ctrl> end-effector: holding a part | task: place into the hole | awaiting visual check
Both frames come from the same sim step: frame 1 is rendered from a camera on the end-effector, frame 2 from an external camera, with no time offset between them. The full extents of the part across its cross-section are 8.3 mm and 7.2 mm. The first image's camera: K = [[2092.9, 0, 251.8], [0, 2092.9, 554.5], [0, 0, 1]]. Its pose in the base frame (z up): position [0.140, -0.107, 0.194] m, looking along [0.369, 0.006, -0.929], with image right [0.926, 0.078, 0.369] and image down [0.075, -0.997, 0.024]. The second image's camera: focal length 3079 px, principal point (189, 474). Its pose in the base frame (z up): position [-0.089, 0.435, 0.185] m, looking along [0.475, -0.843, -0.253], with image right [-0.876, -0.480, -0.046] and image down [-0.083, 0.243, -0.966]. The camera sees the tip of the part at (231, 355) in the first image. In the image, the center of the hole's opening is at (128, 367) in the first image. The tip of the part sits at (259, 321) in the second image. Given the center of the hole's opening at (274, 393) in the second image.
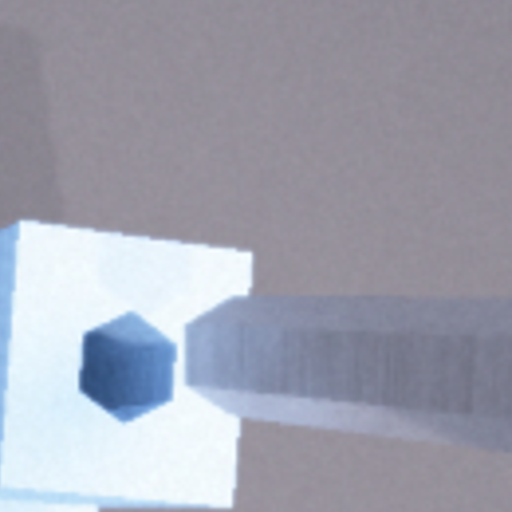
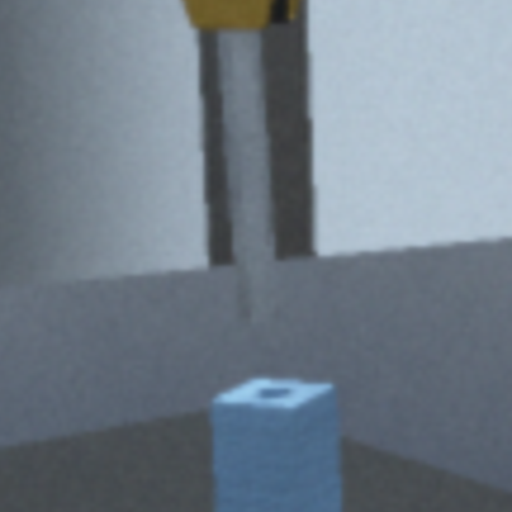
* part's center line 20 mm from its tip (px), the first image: (373, 365)
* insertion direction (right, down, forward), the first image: [-0.37, -0.02, 0.93]
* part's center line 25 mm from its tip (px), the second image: (250, 195)
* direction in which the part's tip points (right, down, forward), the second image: [0.08, 0.99, 0.14]
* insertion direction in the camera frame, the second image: [0.05, 0.97, 0.25]
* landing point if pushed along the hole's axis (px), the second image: (262, 392)
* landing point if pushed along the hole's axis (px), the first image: (161, 368)

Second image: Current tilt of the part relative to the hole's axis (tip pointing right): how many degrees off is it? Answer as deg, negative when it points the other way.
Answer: 2

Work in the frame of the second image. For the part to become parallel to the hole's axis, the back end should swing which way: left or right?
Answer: right

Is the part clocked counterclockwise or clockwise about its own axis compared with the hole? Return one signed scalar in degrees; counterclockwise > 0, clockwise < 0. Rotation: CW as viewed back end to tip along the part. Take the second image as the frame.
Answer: 5

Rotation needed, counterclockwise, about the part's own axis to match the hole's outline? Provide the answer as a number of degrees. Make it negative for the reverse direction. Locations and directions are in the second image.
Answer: -5

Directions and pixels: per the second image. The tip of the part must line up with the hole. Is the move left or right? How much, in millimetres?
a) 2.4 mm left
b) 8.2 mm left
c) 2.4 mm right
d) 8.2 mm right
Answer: c

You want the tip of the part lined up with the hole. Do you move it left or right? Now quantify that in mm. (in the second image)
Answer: 2.4 mm right

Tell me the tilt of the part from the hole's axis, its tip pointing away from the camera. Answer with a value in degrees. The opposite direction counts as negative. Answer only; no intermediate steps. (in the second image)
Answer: -7

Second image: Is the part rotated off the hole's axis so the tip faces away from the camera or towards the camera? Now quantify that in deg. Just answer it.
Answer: 7° towards

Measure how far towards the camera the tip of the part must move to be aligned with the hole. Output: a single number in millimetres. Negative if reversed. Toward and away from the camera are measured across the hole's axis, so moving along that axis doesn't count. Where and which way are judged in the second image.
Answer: 1.0

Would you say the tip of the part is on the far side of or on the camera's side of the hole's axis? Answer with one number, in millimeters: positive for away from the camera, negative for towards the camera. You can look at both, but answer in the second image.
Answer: 1.0
